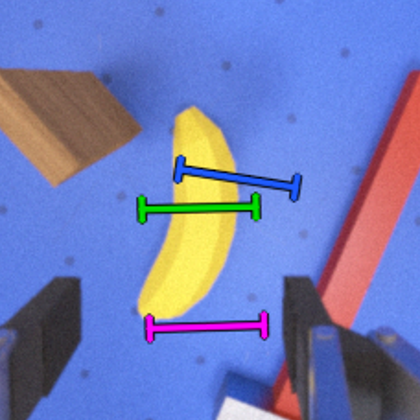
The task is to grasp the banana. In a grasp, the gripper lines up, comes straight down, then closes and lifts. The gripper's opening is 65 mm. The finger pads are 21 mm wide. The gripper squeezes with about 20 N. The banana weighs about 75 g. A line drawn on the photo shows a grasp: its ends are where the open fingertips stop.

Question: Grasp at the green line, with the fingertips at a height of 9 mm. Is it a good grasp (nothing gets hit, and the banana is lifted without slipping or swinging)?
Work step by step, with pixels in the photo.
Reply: Open fingertips: (142, 209) and (255, 206)
Way in: clear.
The fingers overlap it by 22 mm from their tips.
Width at the pads: 37 mm
Once gripped, the pads press on it head-on.
Weight: about 75 g
Center of mass: (194, 223), 9 mm horizontally from the middle of where it's gripped
The pads can hold that.
Answer: Yes.
